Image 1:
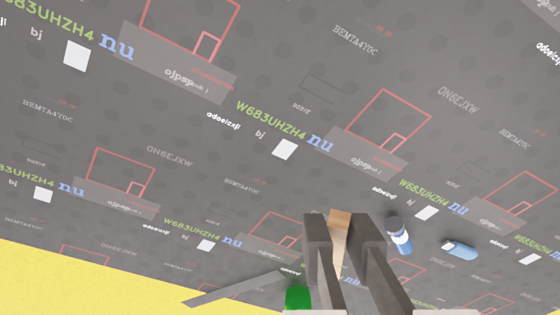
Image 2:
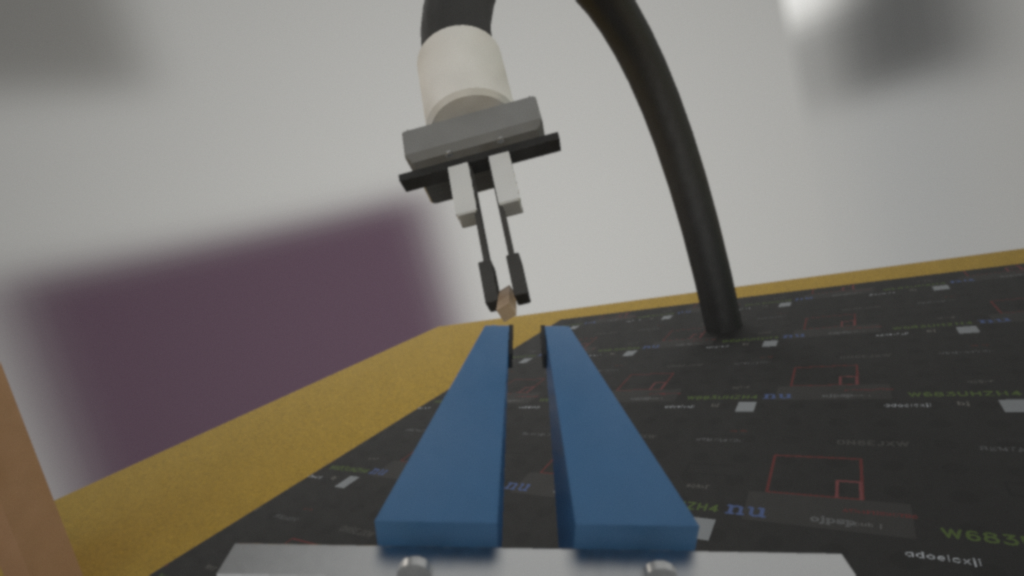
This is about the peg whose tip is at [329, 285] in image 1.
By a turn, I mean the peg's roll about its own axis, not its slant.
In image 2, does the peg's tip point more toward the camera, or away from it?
Toward

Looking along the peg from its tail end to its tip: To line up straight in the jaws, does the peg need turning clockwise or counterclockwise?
Counterclockwise

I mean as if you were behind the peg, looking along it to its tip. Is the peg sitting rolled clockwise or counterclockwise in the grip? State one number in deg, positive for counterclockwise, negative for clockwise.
-17.6

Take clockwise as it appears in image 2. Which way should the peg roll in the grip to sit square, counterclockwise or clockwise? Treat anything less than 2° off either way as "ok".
Clockwise
